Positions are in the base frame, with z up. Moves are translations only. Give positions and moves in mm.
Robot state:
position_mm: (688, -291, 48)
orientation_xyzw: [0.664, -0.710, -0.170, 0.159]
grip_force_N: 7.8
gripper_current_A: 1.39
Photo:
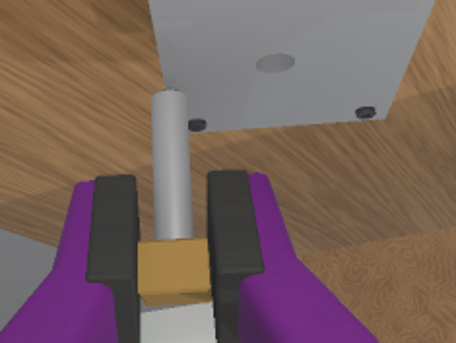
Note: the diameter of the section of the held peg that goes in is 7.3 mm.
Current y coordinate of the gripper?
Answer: -291

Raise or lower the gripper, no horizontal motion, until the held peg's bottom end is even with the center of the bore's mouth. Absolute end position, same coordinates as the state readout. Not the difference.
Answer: (688, -291, 47)

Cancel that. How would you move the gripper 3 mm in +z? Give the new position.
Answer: (688, -291, 51)
